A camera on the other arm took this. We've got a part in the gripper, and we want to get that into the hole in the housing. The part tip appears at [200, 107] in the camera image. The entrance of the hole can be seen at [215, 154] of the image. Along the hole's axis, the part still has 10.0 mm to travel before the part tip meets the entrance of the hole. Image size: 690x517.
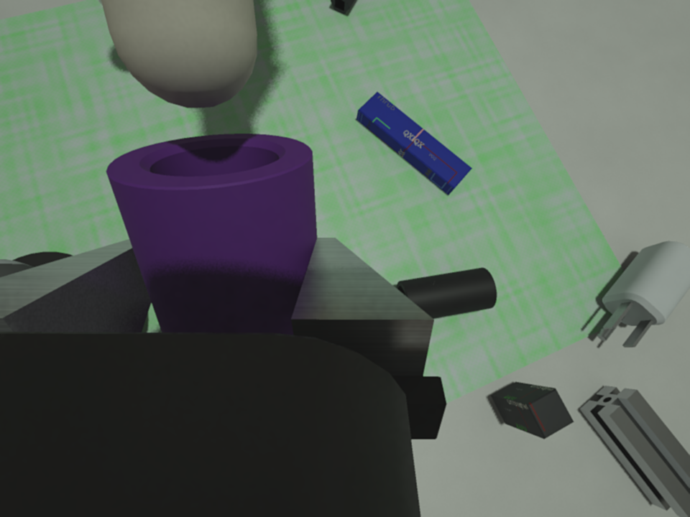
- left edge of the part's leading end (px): [187, 107]
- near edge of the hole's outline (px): [219, 172]
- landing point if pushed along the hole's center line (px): [209, 152]

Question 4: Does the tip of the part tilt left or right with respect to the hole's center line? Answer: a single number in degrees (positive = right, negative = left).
-1

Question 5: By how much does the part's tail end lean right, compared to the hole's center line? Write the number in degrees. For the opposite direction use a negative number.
+1

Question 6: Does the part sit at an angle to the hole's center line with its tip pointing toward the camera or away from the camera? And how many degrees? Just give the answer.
toward, 6°

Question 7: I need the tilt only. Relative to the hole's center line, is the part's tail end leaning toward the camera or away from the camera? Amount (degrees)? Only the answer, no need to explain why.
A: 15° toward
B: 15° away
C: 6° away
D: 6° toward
C

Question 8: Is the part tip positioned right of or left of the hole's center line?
left

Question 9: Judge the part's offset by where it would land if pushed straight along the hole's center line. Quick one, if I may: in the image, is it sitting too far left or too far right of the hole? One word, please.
left

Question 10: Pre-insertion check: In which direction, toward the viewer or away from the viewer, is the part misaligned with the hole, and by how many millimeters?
Away from the viewer, 2.1 mm

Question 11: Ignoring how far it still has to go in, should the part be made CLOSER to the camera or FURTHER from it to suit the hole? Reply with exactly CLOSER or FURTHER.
CLOSER
